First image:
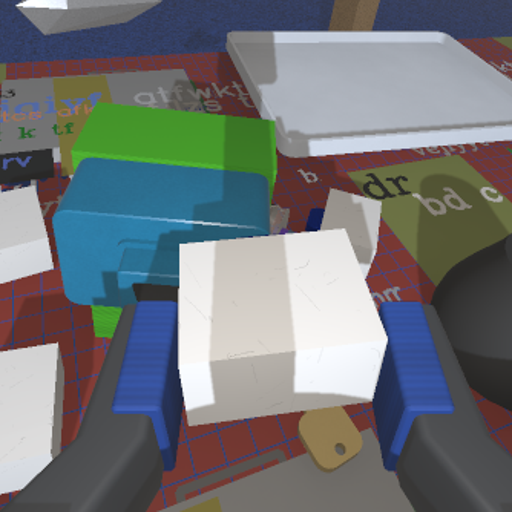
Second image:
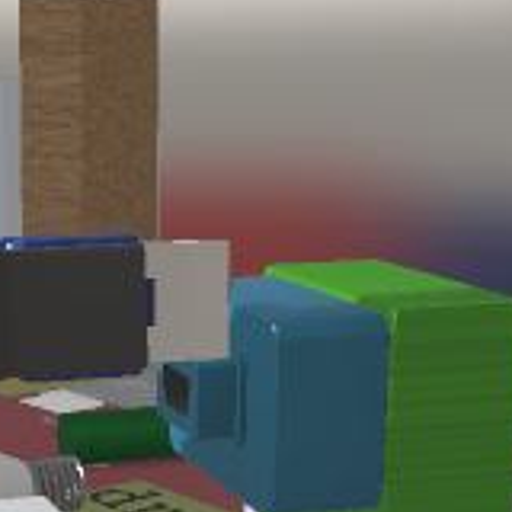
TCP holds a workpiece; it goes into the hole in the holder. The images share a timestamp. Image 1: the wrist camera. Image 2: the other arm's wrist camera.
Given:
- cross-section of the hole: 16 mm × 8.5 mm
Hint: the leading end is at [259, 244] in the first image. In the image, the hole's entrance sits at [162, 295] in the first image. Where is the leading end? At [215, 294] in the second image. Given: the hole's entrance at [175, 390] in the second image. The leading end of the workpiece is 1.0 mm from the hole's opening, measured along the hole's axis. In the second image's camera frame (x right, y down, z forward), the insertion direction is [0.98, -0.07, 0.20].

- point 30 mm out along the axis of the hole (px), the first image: [140, 411]
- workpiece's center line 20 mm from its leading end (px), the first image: [271, 316]
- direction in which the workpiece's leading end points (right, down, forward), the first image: [-0.13, -0.56, 0.82]
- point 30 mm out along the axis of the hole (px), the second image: [33, 400]
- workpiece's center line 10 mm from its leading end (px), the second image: [166, 296]
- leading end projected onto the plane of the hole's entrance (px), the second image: [220, 294]
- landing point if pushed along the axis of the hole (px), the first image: [259, 241]
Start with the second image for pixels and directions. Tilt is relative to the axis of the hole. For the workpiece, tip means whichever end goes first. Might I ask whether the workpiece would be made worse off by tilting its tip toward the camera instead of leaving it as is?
No
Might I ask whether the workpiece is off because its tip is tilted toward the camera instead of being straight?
No
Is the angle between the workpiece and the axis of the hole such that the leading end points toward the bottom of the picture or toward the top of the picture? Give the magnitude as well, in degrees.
1° down
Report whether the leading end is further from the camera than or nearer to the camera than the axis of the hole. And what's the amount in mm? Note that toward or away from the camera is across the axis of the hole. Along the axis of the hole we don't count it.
27.4 mm nearer
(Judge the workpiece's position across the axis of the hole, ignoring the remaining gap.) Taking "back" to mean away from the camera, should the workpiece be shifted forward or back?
back
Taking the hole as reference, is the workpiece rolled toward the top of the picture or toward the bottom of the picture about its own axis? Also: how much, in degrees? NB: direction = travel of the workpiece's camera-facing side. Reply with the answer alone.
7° up
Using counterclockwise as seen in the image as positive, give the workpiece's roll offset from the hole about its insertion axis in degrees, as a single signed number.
7
